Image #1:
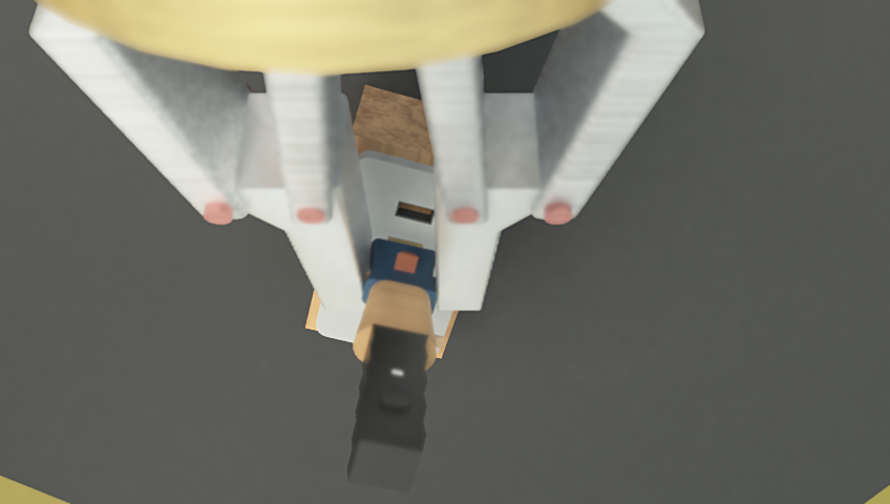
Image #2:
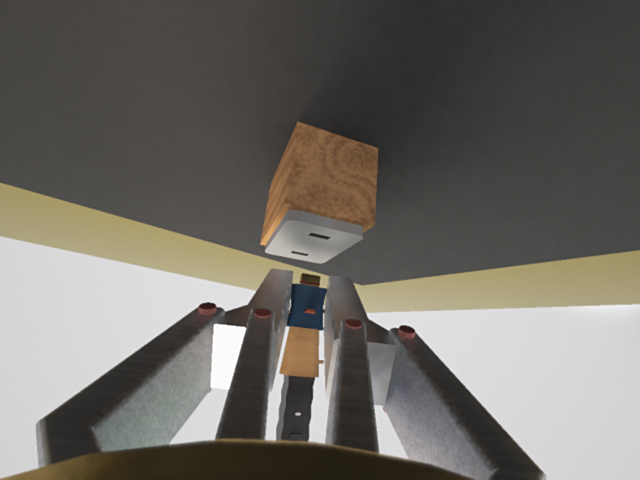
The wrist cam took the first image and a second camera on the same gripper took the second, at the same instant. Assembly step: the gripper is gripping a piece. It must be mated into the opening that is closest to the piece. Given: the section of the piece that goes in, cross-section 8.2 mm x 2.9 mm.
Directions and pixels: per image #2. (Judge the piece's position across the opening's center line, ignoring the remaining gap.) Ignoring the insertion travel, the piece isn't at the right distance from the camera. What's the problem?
It's too close to the camera.

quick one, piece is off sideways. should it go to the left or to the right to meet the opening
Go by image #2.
to the right

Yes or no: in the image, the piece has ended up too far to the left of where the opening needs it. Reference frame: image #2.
Yes

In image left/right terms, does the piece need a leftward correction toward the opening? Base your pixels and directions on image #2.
No
